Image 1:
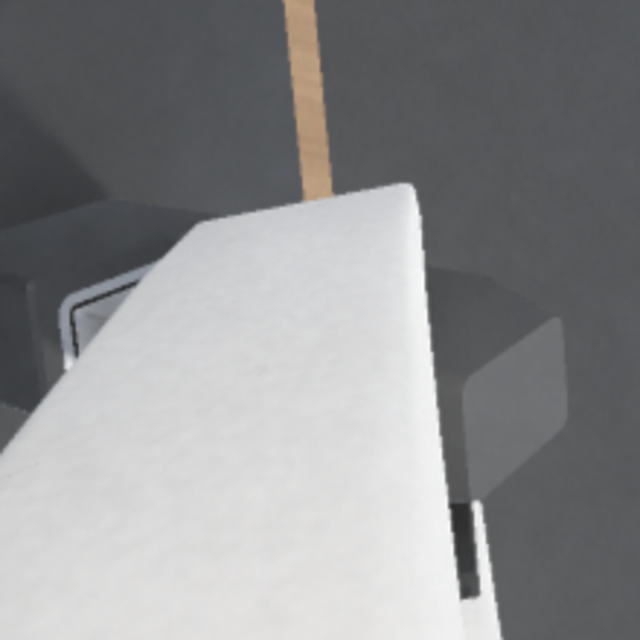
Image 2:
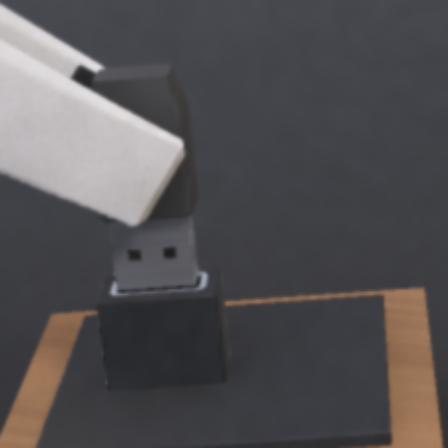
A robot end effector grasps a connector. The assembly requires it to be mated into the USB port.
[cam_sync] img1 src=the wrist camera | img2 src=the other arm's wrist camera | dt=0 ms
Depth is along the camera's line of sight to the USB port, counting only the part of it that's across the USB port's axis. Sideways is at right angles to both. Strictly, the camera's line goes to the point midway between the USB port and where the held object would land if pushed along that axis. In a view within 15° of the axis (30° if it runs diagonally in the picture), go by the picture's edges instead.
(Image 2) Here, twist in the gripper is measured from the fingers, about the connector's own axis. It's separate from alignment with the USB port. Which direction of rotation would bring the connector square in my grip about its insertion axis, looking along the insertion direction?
Counterclockwise
